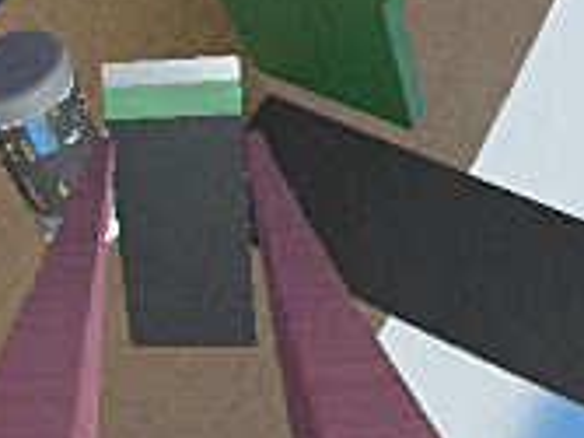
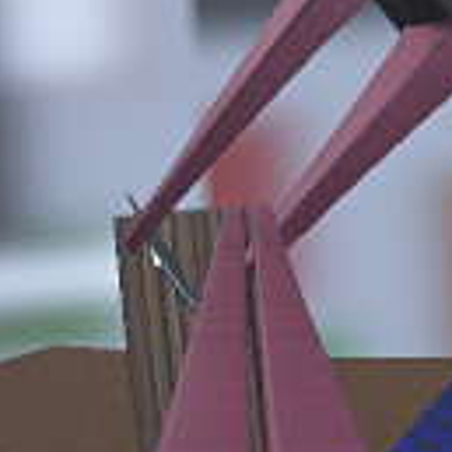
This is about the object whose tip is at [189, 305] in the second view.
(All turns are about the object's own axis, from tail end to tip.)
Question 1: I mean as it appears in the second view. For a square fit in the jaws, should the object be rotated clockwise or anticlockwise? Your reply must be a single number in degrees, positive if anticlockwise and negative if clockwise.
10
